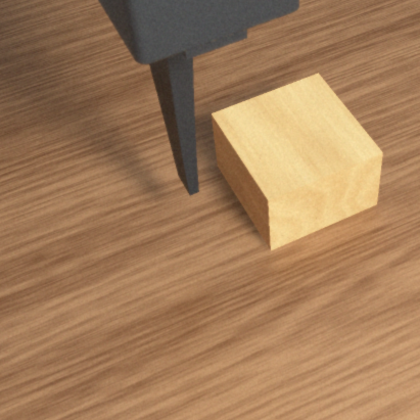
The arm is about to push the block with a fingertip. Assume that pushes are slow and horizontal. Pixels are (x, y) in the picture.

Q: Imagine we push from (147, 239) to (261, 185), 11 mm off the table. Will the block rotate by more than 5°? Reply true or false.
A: false

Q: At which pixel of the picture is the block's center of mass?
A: (295, 159)

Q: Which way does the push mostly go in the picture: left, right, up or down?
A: right
